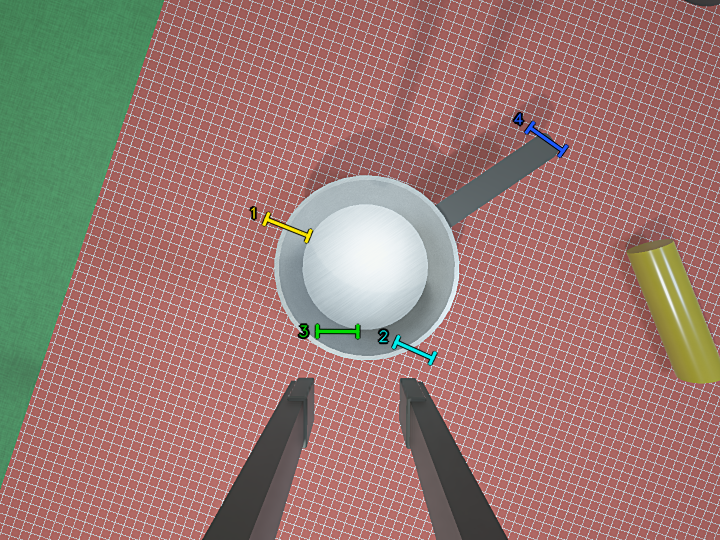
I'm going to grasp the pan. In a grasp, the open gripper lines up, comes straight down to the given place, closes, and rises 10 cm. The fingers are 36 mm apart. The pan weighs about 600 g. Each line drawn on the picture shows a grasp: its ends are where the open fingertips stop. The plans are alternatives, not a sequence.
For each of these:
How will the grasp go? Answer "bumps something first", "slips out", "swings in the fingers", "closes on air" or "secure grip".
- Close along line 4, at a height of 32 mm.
closes on air
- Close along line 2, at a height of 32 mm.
bumps something first
